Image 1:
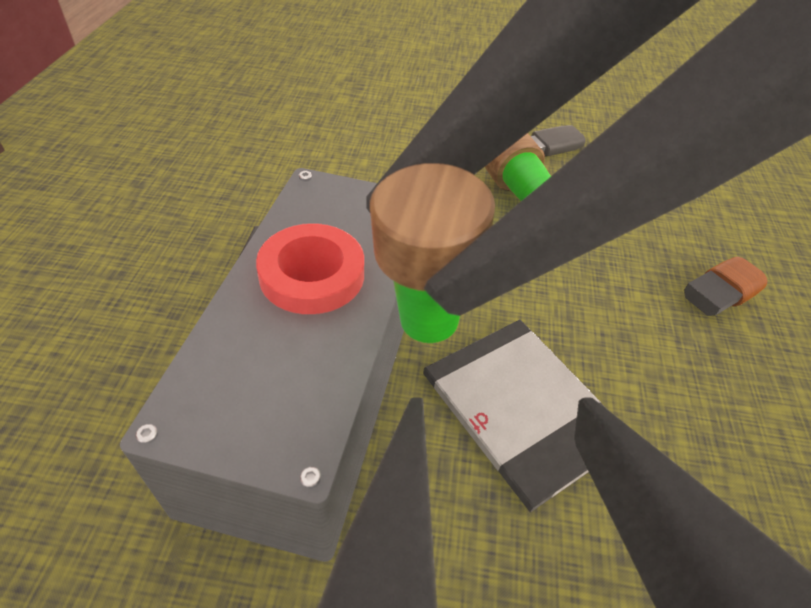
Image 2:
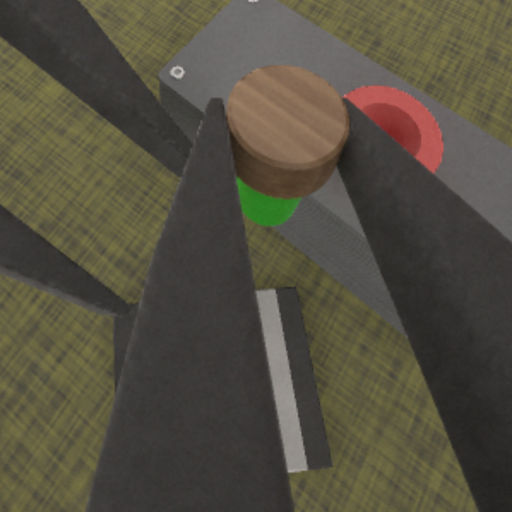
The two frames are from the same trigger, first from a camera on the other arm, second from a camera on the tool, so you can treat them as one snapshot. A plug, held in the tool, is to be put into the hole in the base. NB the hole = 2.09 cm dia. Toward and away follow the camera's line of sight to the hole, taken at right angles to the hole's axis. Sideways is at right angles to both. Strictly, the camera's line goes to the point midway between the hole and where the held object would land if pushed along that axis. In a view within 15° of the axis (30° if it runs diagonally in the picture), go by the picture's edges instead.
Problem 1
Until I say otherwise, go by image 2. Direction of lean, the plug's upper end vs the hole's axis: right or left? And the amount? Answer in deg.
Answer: 3° left

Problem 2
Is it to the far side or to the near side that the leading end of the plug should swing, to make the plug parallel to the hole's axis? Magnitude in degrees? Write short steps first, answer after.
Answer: Leading end at [266, 197]
30 mm back along its center line: [280, 143]
If it were straight, that would be at [280, 154]
The difference has a component of 9.4 px to the far side
At about 3.7 px/mm, that's 9.4 / 3.7 = 2.5 mm
Its upper end leans asin(2.5 / 30) = 5° that way, so its leading end points to the near side
=> 5° to the far side

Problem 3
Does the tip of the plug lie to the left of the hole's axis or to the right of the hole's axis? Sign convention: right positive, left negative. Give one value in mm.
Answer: -22.0

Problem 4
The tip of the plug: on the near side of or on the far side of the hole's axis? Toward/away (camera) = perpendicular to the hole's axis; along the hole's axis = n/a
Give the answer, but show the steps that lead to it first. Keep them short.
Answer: Image 2: leading end at [266, 197], hole at [386, 132]
Image 1: leading end at [429, 319], hole at [310, 258]
Let g be the gap along the axis, d the offset away from image 2's camera, and s the offset to the right in image 2
s ≈ -22.0 mm
In image 2 it looks -33.9 mm out along the axis: 0.52 g + 0.85 d + 0.09 s = -33.9
In image 1 it looks -19.8 mm out along the axis: 0.72 g + 0.18 d + 0.67 s = -19.8
Solving: g = 2.8 mm, d = -39.3 mm
=> Near side
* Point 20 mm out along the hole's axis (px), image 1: [306, 208]
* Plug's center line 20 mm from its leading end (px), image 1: [430, 272]
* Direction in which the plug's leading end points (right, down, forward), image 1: [0.02, 0.62, 0.78]
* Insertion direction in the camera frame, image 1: [-0.07, 0.65, 0.75]
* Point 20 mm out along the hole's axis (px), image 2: [406, 102]
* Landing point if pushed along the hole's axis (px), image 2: [265, 200]
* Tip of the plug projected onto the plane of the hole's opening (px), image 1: [428, 325]
